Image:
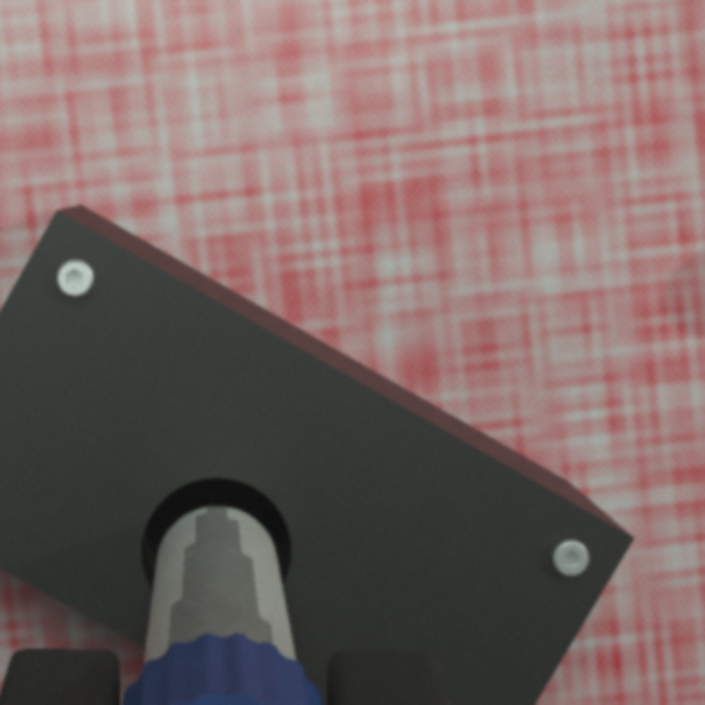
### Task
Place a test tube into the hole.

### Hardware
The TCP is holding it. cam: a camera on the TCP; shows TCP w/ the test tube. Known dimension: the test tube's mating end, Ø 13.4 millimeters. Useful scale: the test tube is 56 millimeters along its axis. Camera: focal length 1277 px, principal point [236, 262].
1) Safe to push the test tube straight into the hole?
Yes. It's lined up and straight, so push it straight in.

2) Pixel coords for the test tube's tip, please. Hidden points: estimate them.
[216, 562]

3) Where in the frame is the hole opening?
[216, 551]

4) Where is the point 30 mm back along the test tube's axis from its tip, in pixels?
[219, 665]

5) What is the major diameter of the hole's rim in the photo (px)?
150 px

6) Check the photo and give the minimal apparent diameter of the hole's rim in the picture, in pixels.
146 px

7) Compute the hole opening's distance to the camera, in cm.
14.7 cm

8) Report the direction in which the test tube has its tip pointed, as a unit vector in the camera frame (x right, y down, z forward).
[-0.02, -0.07, 1.00]

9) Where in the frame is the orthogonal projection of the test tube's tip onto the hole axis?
[216, 554]

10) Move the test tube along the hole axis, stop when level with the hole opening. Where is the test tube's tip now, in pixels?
[216, 560]
